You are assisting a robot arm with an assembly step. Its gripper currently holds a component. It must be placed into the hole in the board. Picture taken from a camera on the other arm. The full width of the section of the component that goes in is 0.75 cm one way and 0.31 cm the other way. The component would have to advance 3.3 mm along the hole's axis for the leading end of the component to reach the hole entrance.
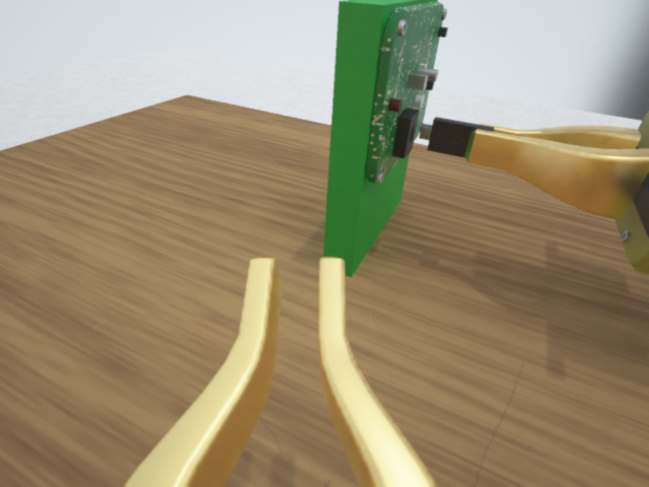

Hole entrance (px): (411, 134)
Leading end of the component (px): (420, 131)
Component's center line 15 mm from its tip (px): (452, 137)
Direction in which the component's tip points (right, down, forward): [-0.91, -0.28, 0.32]
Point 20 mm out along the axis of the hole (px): (454, 142)
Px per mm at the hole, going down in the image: 2.2
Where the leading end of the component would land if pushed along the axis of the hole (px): (413, 130)
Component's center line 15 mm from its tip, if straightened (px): (452, 137)

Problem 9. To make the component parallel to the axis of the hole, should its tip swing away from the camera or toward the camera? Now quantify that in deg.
0 deg

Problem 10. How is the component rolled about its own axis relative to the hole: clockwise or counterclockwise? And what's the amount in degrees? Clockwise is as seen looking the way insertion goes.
Hard to tell from this view: somewhere between 22 deg clockwise and 7 deg counterclockwise. I'd look again from closer, or from another side.

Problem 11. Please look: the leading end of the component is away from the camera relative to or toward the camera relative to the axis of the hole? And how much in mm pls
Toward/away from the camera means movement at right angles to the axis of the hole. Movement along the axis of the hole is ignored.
Unclear from this view: probably between 7.0 mm toward and 5.0 mm away. A closer look or another angle would help.
